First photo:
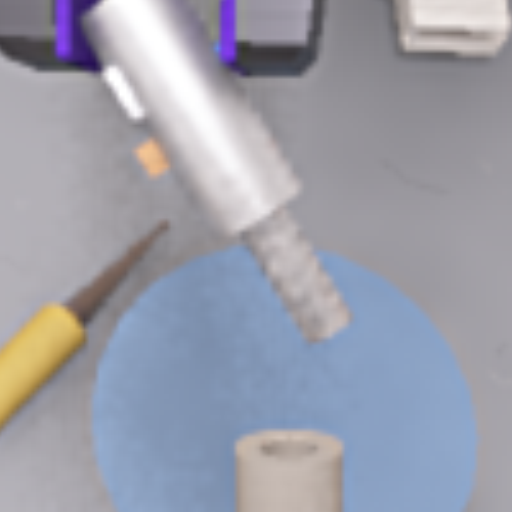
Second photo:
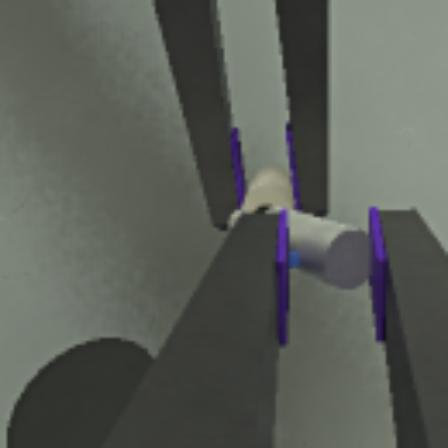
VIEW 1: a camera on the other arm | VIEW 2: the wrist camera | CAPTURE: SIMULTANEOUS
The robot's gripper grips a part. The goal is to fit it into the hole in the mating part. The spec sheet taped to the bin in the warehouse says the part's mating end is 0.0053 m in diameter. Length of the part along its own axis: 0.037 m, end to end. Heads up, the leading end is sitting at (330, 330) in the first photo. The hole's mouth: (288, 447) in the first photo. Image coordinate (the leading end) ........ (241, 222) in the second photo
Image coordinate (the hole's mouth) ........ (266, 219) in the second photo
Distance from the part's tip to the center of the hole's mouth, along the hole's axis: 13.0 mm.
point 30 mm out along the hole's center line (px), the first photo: (286, 152)
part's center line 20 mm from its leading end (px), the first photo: (220, 153)
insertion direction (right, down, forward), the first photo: [0.00, 0.93, 0.38]
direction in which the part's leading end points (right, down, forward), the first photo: [0.52, 0.81, 0.26]
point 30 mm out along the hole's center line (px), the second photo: (260, 248)
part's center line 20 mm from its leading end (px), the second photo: (296, 241)
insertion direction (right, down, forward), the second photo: [-0.06, -0.08, 1.00]
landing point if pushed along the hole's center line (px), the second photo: (244, 211)
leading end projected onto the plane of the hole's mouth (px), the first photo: (330, 454)
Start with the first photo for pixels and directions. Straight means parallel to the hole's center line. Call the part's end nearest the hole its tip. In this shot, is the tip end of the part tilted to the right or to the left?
It's tilted to the right.
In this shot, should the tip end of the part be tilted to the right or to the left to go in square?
It should be tilted to the left.
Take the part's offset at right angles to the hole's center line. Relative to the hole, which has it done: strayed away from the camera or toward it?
toward
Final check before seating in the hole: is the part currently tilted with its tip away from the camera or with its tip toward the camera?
It is tilted with its tip 4° toward the camera.
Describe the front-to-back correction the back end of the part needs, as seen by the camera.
Leaning toward the camera
